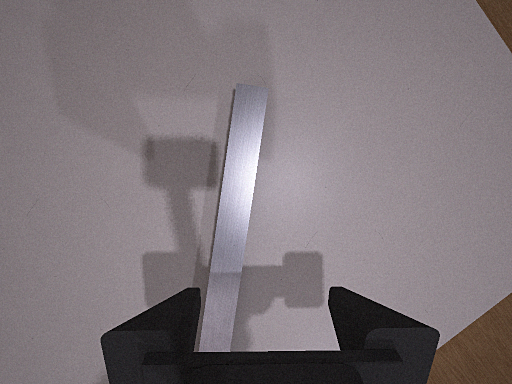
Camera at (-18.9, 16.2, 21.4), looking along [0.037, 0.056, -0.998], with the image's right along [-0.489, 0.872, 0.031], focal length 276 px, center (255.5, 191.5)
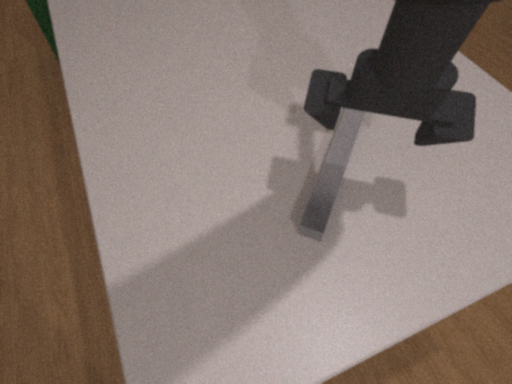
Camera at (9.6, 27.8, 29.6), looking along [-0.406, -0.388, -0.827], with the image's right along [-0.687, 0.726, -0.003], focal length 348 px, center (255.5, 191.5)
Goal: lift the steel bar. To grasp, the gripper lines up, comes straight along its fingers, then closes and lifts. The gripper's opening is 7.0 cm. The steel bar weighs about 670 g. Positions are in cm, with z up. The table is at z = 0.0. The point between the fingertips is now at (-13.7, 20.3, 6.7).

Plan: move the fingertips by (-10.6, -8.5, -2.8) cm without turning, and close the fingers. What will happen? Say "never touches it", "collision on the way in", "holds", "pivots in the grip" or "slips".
never touches it

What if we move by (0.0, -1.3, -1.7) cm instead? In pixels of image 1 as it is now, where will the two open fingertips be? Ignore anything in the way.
(186, 273) and (301, 273)

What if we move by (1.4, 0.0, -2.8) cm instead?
(197, 296) and (305, 295)

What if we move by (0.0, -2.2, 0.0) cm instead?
(164, 277) and (293, 276)

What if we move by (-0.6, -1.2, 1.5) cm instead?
(180, 288) and (323, 287)

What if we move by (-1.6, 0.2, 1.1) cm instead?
(216, 280) and (354, 279)

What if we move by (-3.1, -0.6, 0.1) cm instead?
(218, 242) and (348, 241)
